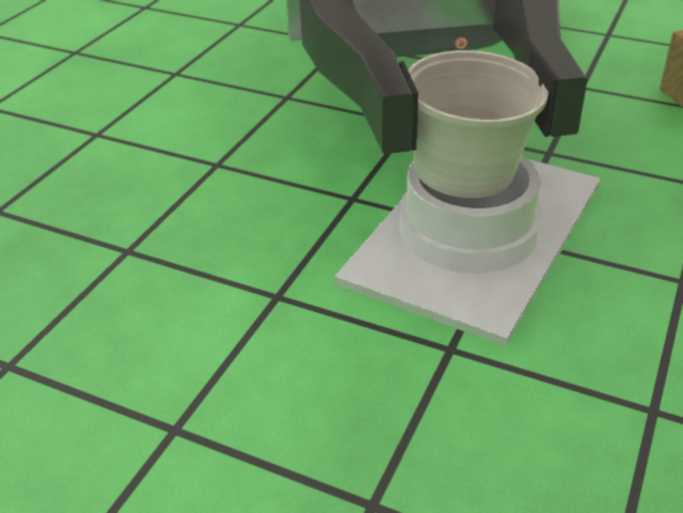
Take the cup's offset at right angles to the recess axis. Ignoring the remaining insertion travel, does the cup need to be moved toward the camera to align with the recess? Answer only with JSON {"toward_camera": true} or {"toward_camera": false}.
{"toward_camera": true}

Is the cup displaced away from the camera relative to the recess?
Yes

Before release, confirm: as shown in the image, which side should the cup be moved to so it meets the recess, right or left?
Right

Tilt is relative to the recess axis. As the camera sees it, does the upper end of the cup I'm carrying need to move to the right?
No

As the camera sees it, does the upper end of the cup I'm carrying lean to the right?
Yes

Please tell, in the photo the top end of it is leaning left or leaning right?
right
